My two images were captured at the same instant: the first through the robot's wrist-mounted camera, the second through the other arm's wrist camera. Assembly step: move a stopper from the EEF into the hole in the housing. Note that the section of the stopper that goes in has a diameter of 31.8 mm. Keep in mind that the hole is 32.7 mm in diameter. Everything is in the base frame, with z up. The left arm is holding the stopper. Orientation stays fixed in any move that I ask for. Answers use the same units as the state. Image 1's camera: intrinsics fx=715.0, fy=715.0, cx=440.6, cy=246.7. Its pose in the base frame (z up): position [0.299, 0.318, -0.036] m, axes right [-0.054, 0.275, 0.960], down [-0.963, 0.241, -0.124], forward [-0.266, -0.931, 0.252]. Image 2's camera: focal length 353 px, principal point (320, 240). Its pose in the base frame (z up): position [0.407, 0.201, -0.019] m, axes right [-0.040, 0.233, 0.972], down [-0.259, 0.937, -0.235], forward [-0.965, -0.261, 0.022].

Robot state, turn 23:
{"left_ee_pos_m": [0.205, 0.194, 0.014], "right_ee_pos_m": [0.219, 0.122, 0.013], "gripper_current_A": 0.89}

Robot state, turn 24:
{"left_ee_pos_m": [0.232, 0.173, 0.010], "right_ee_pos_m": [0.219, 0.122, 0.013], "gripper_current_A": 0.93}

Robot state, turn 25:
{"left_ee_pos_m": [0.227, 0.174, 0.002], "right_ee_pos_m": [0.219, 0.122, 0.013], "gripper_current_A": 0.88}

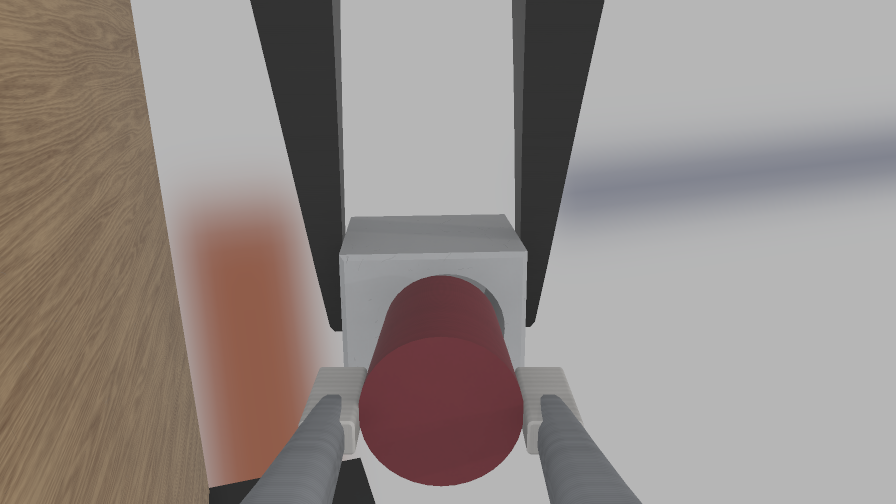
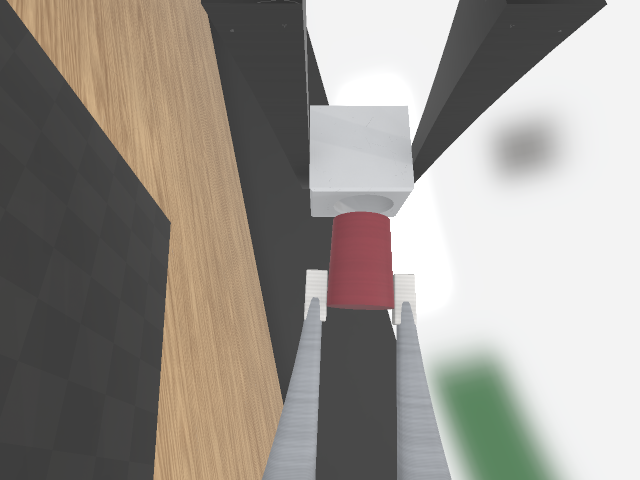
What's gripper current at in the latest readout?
0.88 A
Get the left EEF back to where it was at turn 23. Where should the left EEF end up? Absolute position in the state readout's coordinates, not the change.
[0.205, 0.194, 0.014]
